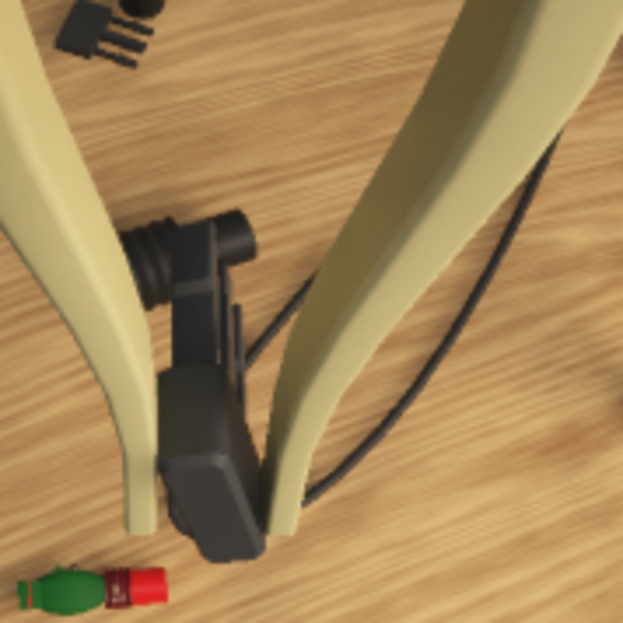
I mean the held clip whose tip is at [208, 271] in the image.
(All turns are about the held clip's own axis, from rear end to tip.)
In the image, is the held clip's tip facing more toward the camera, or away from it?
Away

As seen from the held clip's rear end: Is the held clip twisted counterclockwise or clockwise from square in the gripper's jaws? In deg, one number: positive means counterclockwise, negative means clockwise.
16
